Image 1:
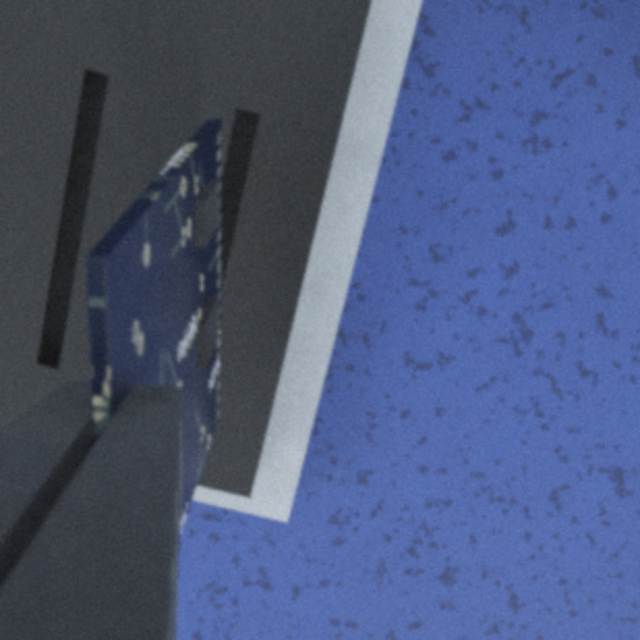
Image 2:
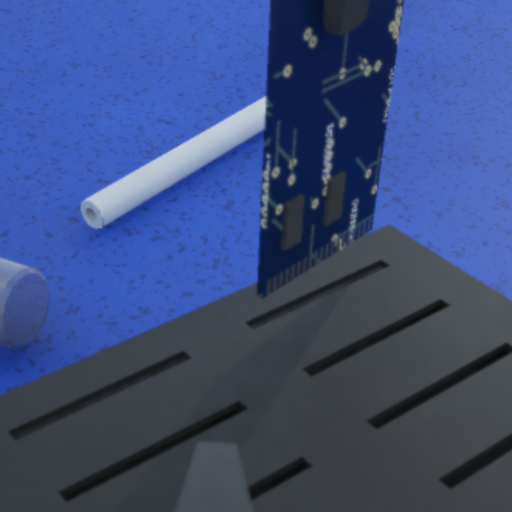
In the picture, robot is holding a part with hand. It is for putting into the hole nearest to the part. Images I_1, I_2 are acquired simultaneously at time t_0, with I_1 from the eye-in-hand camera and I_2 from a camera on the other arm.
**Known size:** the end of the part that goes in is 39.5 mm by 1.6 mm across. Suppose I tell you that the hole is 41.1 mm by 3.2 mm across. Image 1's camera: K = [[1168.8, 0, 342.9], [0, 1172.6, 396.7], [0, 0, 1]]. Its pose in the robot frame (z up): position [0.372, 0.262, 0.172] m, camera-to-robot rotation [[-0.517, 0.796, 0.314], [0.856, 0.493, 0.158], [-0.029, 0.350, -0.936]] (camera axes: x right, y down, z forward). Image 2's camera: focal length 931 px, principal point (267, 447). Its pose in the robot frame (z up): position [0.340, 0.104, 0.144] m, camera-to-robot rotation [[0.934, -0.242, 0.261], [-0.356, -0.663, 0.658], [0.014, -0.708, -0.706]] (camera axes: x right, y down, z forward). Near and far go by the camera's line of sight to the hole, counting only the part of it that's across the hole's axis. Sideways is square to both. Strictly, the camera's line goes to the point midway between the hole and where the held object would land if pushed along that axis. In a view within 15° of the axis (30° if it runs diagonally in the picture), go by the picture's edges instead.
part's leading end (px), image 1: (215, 274)
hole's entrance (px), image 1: (215, 262)
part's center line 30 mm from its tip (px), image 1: (174, 357)
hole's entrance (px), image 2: (320, 292)
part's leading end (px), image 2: (317, 261)
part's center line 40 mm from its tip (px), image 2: (334, 84)
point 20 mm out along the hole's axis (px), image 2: (325, 215)
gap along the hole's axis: 8.2 mm
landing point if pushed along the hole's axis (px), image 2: (315, 292)
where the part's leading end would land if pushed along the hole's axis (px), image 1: (223, 258)
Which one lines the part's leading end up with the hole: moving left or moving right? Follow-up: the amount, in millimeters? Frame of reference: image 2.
right, 1.1 mm
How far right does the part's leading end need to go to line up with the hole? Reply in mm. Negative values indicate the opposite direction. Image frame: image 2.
1.1
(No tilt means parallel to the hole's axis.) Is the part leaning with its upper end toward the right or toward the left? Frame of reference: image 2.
Its upper end is leaning toward the right.
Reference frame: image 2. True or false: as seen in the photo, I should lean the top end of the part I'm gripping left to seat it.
True
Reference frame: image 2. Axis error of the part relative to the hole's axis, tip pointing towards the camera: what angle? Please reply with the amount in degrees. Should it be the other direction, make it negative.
1
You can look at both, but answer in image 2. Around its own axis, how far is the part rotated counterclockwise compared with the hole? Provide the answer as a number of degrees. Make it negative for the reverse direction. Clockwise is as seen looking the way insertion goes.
11
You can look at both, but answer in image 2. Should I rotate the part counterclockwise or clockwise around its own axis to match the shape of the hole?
clockwise
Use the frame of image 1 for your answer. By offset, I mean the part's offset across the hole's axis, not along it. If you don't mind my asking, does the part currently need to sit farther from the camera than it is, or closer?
farther
